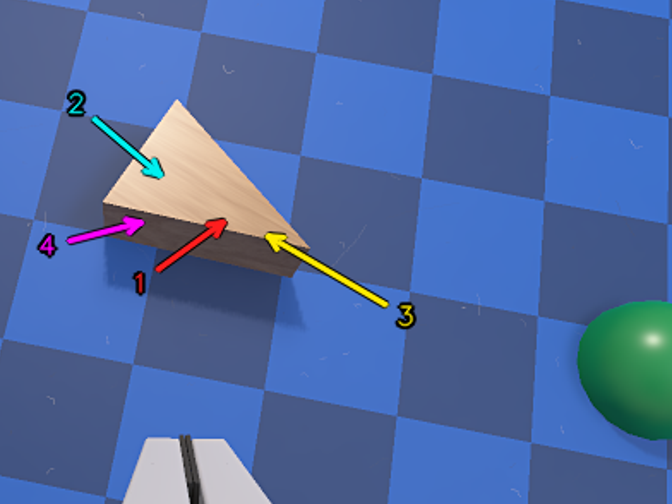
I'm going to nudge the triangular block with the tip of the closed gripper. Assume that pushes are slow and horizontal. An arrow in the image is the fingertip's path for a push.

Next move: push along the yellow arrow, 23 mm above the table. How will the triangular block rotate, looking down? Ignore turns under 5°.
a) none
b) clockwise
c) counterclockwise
a
